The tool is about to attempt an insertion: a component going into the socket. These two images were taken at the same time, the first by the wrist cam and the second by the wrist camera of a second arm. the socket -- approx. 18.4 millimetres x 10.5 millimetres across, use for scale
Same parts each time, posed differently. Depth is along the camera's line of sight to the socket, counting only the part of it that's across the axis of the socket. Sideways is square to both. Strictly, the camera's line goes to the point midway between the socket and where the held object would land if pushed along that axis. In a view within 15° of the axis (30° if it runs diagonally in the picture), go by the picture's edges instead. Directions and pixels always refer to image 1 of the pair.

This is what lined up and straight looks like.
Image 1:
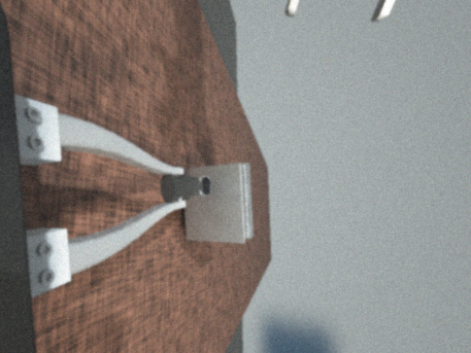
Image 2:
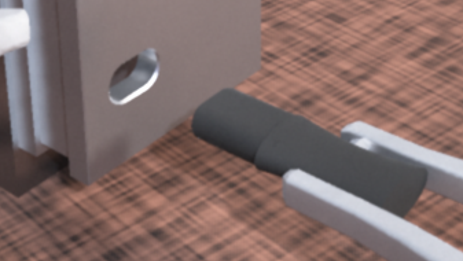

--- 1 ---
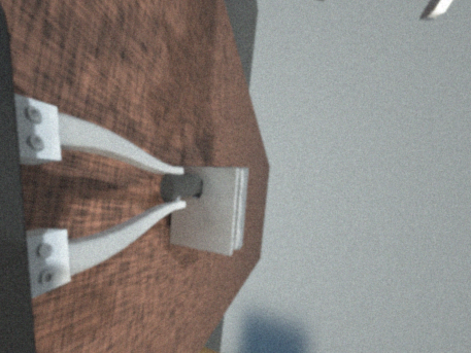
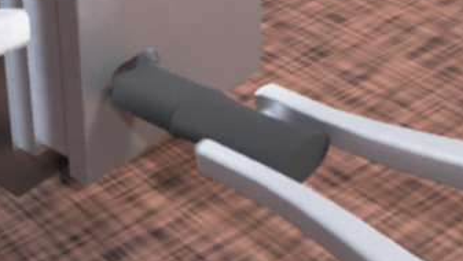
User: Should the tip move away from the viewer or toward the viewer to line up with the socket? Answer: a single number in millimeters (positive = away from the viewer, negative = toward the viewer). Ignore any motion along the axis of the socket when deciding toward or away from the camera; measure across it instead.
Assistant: +0.4

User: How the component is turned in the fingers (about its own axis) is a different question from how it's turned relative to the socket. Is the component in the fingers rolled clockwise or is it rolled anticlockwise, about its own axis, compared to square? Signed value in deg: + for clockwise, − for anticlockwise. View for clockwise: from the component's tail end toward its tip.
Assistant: +11

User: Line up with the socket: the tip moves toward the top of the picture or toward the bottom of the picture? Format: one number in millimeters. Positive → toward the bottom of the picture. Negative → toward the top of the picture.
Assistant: +3.3

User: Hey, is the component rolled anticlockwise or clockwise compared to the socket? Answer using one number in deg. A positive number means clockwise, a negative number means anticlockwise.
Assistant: +4

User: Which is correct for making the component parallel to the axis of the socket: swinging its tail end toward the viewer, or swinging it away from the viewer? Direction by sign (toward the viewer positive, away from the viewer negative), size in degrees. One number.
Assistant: +1

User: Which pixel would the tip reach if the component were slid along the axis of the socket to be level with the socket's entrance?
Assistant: [196, 184]

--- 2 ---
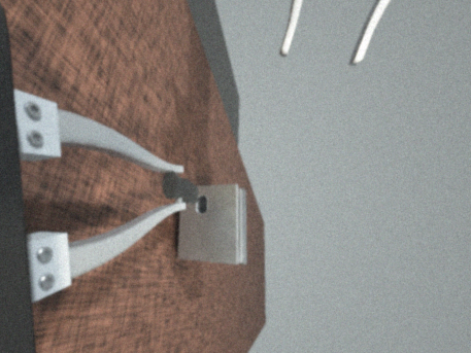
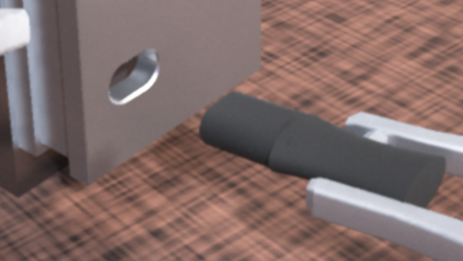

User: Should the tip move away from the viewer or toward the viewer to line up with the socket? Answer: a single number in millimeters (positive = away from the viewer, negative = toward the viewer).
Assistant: +0.5

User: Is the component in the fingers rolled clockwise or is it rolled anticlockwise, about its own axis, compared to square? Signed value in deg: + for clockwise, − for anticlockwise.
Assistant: +1

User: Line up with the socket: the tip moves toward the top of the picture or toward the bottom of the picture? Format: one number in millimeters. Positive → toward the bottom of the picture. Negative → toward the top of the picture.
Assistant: +4.3

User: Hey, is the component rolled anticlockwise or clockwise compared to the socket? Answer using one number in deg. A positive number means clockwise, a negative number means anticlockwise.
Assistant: 0

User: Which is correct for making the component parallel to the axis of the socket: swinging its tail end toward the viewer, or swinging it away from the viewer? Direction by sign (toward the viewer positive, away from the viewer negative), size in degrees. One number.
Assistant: -4

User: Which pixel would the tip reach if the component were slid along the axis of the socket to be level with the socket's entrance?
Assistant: [204, 200]
